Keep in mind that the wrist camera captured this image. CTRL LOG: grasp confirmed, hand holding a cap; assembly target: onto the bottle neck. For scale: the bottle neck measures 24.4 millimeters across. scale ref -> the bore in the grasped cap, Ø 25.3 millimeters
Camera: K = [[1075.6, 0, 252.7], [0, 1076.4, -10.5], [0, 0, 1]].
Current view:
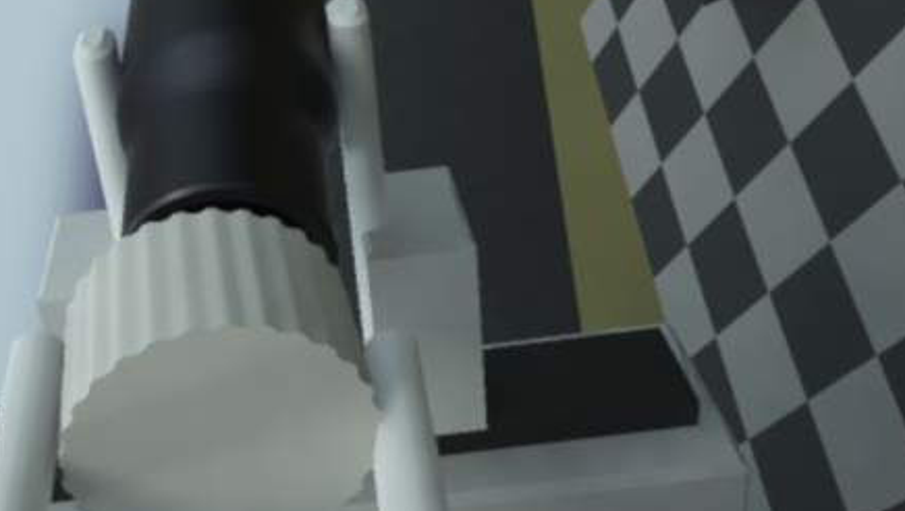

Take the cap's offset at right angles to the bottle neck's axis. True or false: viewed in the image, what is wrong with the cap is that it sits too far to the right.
False

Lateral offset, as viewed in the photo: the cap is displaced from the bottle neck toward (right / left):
Left

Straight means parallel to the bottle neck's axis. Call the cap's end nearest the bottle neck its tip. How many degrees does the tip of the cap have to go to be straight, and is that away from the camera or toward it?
8°, toward the camera

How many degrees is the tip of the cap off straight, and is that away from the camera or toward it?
8°, away from the camera

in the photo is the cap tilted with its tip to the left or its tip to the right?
left

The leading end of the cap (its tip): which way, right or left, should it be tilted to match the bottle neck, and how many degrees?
Right, 6°

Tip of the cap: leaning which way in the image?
Left
